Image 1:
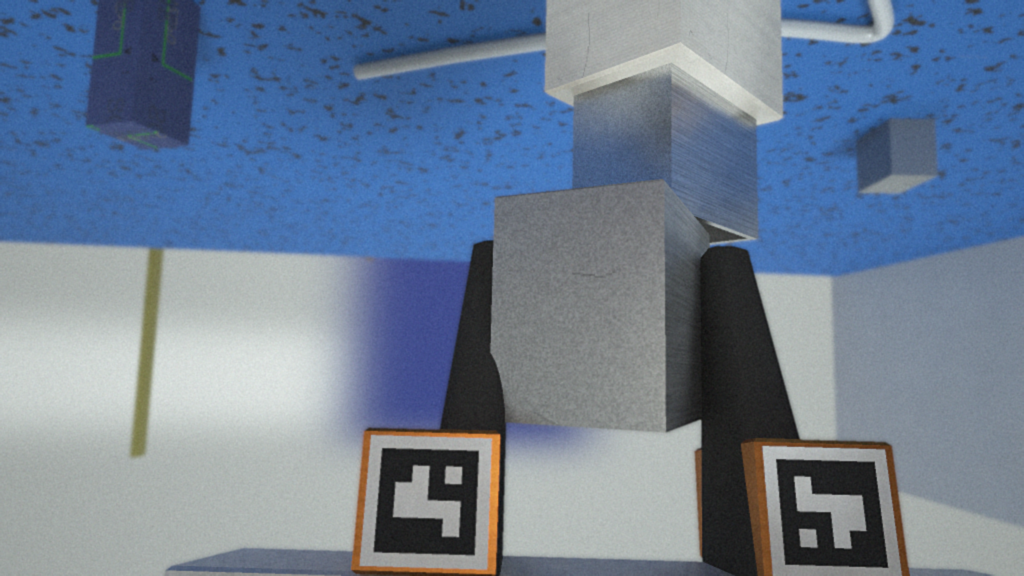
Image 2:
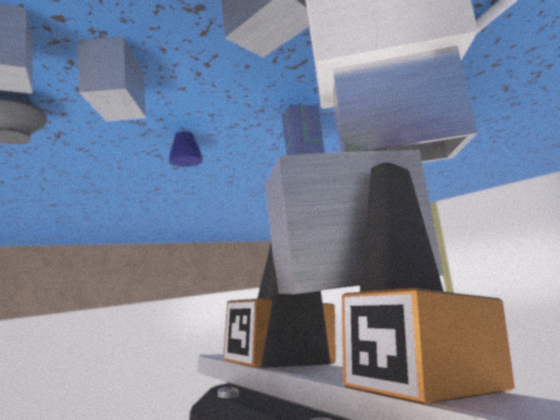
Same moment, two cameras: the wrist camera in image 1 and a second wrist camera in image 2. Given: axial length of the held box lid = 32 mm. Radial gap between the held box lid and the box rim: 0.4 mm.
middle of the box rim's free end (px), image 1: (668, 232)
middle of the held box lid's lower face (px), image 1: (613, 216)
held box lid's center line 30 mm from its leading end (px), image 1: (612, 407)
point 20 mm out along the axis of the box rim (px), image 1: (668, 343)
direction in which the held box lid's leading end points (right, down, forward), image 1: [0.02, -0.99, 0.12]
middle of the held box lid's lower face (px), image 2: (336, 167)
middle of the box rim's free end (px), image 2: (403, 155)
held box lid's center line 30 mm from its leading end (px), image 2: (352, 279)
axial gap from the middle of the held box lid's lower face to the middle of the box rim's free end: 0.6 mm
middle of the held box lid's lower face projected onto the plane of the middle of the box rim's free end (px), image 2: (335, 165)
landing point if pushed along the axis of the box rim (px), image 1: (613, 213)
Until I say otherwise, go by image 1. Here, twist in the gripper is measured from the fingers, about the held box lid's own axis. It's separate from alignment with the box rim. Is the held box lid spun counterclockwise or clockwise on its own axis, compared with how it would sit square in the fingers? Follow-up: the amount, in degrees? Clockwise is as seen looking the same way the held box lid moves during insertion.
counterclockwise, 25.3 degrees
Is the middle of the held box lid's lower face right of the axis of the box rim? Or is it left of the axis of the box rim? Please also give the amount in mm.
left, 9.1 mm
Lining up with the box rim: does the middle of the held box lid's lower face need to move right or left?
right
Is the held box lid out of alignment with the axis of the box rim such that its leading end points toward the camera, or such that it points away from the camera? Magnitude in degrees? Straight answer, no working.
away, 0.2 degrees
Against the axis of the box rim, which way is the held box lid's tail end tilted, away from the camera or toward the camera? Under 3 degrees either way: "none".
none
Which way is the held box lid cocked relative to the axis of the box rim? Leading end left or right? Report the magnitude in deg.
left, 0.3 degrees
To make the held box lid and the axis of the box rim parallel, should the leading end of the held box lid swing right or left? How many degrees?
right, 0.3 degrees
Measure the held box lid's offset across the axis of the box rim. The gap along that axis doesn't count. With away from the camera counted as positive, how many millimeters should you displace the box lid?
15.6 mm
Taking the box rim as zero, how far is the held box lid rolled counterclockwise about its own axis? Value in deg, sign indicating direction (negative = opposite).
-18.4
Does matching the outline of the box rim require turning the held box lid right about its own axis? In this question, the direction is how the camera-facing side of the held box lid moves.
no
